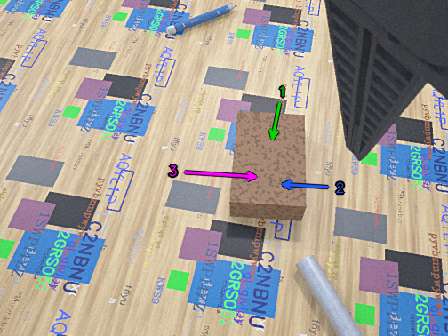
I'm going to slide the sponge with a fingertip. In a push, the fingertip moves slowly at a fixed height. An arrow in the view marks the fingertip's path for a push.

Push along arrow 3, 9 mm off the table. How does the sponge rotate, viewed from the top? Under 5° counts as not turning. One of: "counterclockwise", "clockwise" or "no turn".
counterclockwise
